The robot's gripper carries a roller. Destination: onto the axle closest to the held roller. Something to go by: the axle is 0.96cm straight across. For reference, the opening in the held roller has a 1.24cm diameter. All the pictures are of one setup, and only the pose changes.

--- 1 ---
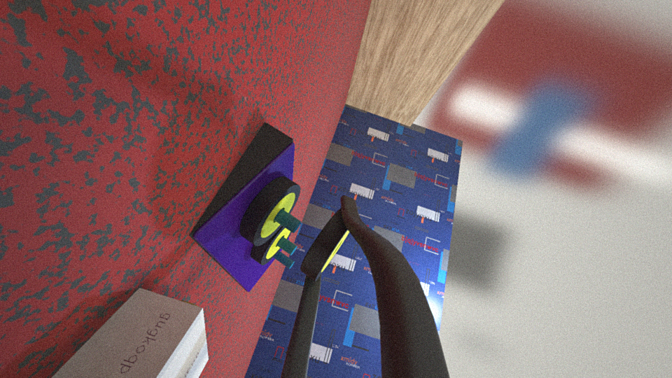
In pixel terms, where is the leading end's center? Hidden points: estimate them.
[323, 237]

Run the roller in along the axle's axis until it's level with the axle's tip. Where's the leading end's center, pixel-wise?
[299, 222]

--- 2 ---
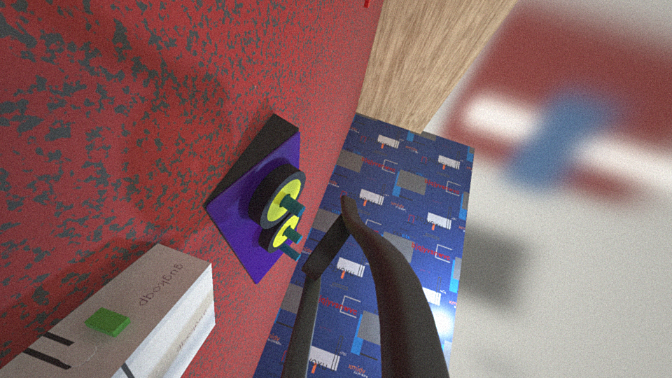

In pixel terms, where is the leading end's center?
[324, 237]

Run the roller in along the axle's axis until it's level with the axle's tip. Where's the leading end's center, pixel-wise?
[294, 216]

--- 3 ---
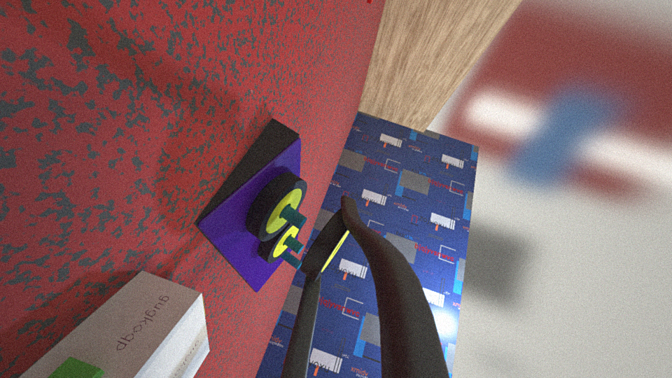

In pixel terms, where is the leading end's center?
[323, 237]

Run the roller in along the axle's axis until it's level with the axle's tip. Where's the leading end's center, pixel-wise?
[302, 223]

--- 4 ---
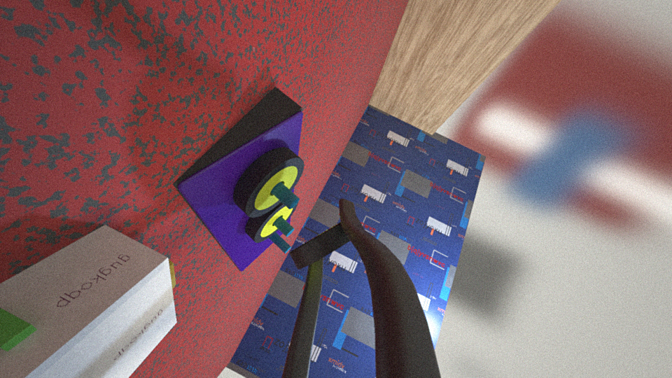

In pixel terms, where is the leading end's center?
[322, 232]

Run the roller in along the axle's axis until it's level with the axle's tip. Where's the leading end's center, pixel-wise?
[295, 208]
